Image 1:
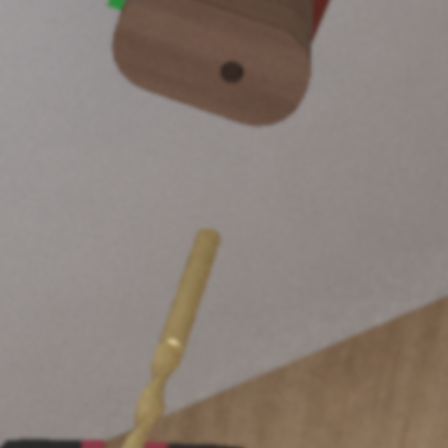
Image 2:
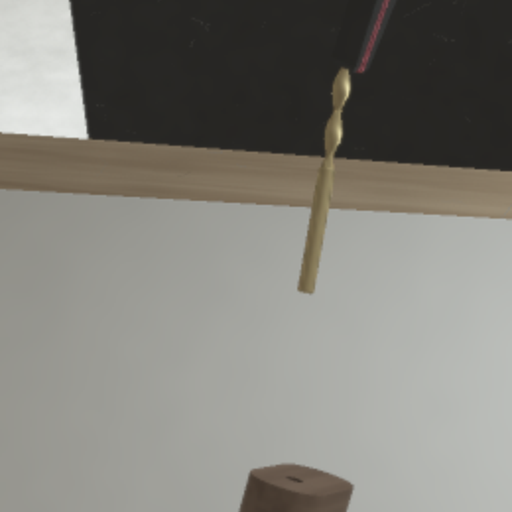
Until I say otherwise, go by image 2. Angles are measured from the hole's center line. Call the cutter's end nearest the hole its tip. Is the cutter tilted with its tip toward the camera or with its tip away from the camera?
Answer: It's tilted 7.4° with its tip toward the camera.
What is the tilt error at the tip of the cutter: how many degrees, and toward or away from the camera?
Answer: 7.4° toward the camera
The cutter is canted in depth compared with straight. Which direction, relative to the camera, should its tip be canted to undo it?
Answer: Away from the camera
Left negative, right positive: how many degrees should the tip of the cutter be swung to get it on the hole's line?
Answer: -5.7°
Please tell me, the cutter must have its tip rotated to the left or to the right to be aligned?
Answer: To the left.
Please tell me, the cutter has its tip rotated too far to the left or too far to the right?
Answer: Too far to the right.
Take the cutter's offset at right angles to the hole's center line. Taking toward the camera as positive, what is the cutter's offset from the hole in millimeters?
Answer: -1.0 mm
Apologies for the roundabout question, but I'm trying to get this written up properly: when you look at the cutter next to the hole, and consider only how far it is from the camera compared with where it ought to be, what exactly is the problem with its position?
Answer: It's too far from the camera
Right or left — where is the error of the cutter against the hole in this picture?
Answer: Left
